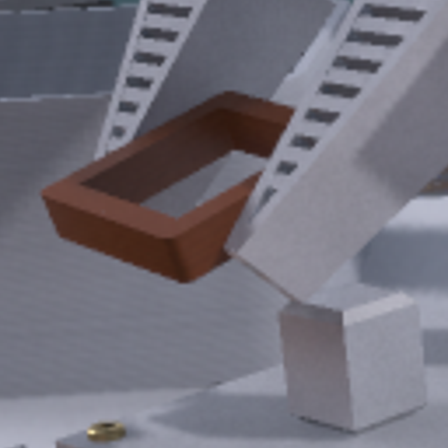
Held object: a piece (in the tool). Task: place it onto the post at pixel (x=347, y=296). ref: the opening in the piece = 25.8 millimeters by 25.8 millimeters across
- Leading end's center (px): [216, 204]
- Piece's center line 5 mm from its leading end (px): [204, 174]
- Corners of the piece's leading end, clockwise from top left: [54, 237], [241, 132], [379, 171], [186, 287]
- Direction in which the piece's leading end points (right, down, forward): [0.20, 0.82, 0.54]
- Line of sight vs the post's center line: 75 degrees
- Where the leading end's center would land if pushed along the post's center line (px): [228, 307]

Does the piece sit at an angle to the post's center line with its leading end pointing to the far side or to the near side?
Far side

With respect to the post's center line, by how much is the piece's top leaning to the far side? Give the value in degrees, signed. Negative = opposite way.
-12

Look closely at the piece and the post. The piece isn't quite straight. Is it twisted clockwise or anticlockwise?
clockwise

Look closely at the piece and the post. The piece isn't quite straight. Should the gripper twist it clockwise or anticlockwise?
anticlockwise

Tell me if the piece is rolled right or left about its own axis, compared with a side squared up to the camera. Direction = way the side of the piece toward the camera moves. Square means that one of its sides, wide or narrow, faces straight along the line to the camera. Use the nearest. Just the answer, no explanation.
Right

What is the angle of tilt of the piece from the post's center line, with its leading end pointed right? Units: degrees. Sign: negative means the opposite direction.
+12

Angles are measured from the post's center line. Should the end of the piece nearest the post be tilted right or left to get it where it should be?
left
